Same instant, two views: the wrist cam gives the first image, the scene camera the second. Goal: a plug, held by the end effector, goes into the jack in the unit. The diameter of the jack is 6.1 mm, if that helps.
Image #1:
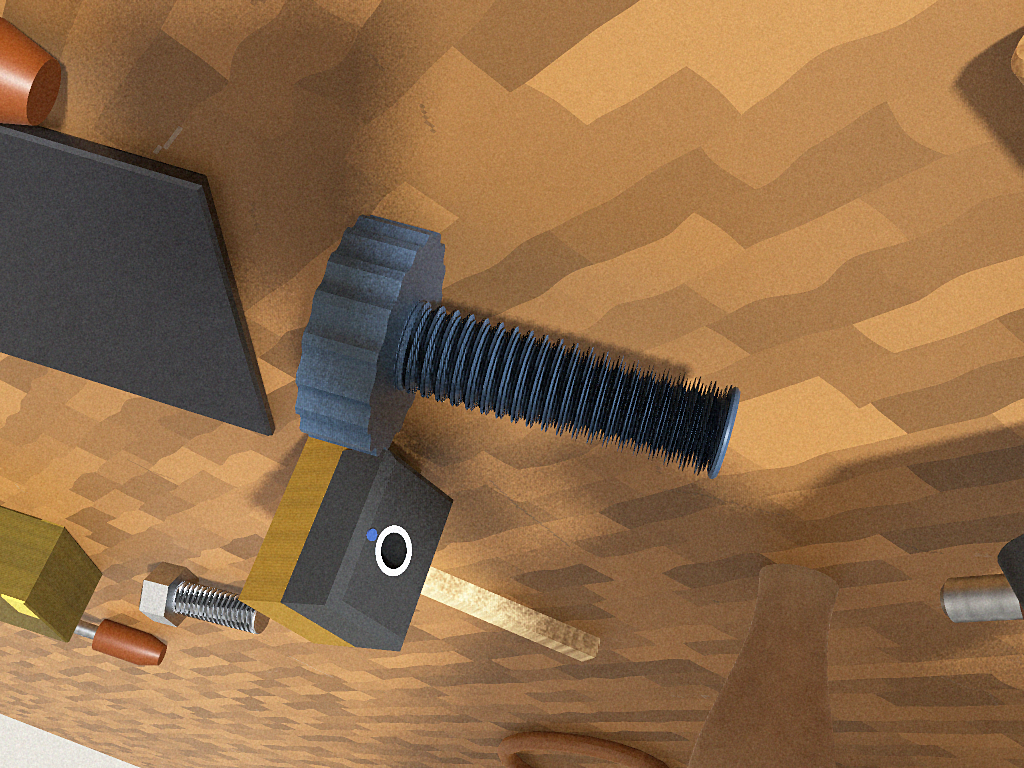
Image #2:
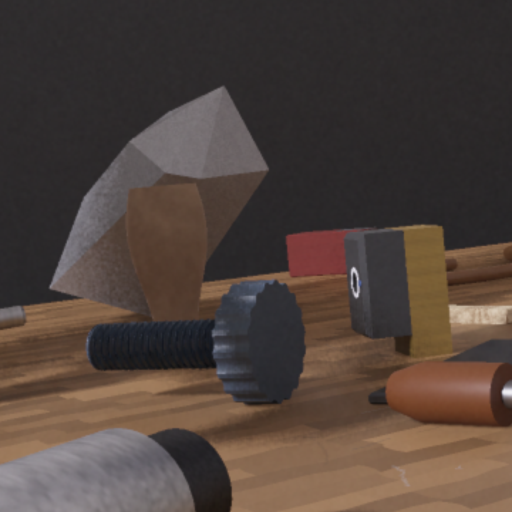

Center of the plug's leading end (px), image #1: [946, 600]
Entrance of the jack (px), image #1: [393, 550]
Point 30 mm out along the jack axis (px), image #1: [533, 553]
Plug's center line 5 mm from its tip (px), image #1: [987, 598]
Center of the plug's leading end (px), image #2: [24, 315]
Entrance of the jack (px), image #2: [355, 282]
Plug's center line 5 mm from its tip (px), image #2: [5, 318]
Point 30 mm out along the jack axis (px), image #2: [247, 294]
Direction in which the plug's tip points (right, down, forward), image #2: [0.91, -0.17, 0.38]
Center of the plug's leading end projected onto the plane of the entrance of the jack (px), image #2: [345, 280]
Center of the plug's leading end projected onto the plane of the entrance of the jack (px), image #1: [435, 579]
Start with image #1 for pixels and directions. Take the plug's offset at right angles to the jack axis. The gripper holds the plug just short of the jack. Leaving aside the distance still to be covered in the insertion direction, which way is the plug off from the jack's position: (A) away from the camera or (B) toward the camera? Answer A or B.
A
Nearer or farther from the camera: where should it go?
nearer
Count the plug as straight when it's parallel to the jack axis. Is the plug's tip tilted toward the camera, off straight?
No.
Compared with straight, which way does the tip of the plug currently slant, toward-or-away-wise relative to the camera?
Away from the camera
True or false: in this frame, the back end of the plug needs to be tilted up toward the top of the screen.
False
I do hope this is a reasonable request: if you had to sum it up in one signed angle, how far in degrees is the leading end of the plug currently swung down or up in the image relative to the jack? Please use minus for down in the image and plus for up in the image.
-6°
